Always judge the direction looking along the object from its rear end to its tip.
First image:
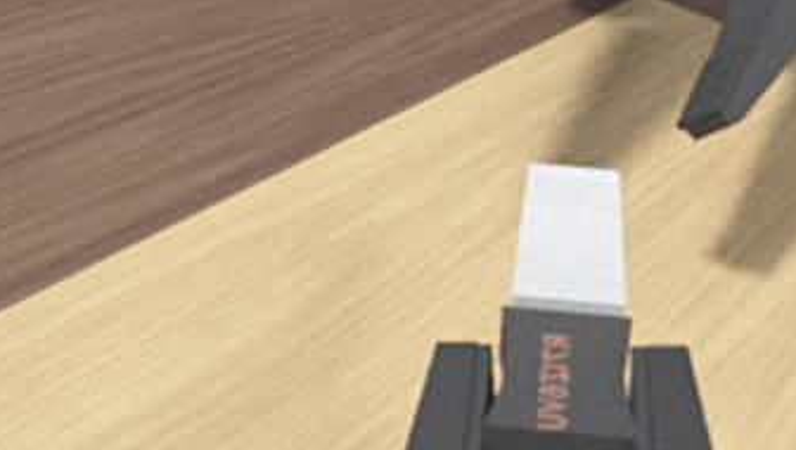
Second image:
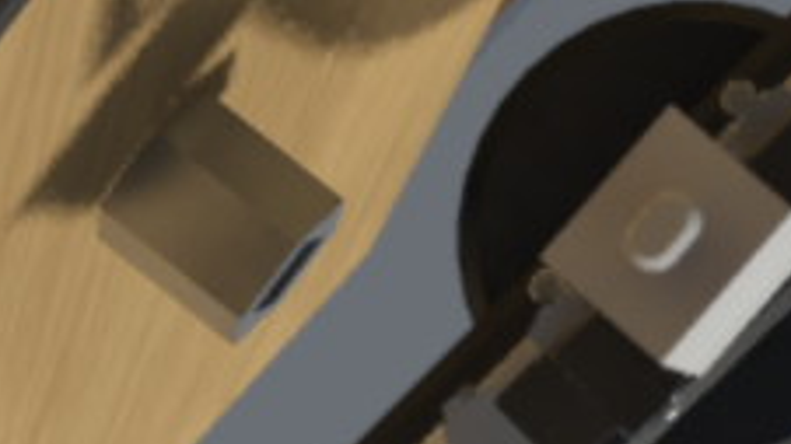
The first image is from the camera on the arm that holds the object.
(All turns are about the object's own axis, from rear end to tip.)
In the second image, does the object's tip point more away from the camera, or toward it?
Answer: toward
